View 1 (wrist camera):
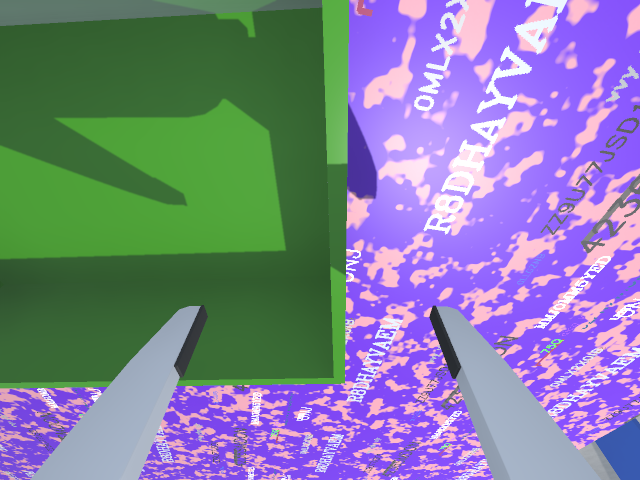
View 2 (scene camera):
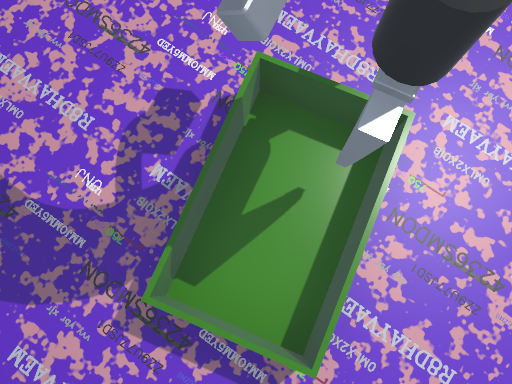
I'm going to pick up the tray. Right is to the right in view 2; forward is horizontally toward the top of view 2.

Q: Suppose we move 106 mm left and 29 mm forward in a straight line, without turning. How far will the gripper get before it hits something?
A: About 76 mm
